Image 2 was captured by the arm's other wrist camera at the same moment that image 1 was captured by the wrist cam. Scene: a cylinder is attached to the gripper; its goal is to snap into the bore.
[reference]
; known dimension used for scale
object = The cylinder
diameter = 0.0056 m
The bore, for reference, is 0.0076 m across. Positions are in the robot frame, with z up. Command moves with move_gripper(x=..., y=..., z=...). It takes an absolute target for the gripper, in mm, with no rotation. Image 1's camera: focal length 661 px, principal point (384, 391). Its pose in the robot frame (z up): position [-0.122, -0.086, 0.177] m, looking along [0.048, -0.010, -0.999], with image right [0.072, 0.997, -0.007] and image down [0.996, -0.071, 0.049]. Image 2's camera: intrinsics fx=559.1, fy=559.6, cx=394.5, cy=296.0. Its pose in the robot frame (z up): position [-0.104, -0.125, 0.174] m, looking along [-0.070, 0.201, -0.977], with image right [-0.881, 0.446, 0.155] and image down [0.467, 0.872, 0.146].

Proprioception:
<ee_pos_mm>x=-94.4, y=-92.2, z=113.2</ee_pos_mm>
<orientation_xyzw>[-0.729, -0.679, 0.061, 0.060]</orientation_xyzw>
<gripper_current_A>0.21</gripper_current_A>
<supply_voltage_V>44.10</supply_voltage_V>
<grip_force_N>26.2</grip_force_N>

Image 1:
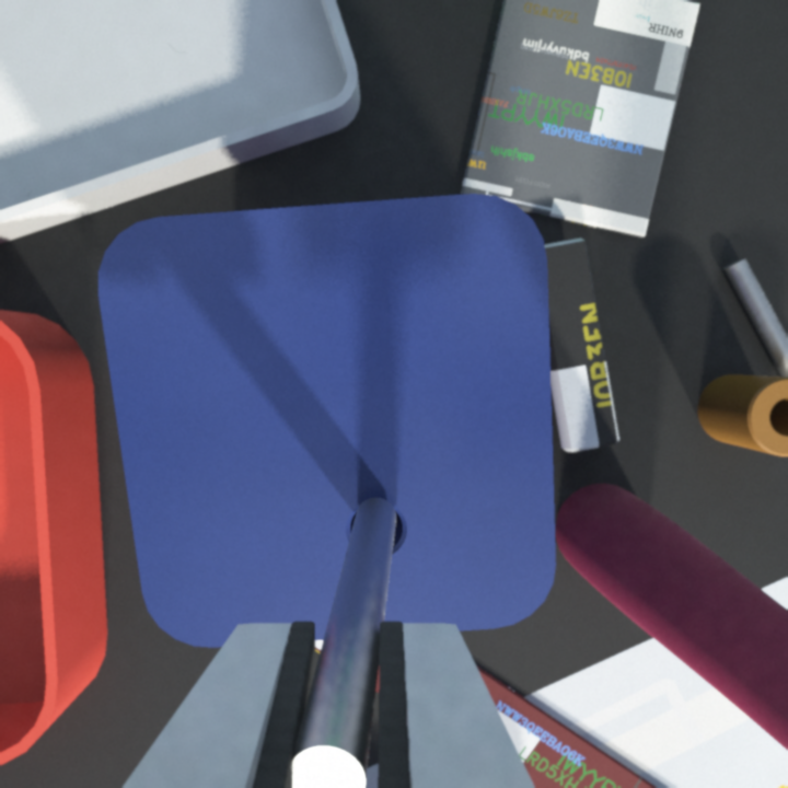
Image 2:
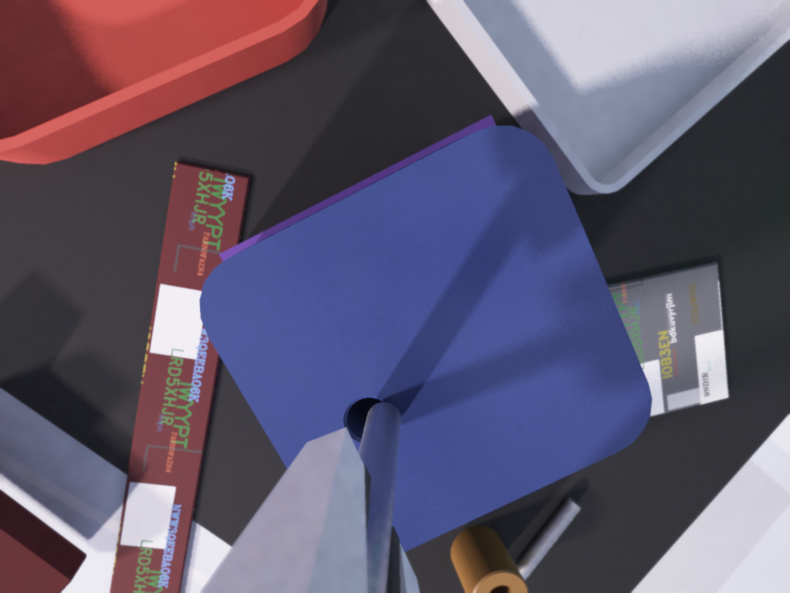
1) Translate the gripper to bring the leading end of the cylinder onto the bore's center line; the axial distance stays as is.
move_gripper(x=-91.8, y=-92.4, z=112.9)

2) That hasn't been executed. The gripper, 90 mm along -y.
move_gripper(x=-94.4, y=-182.2, z=113.2)
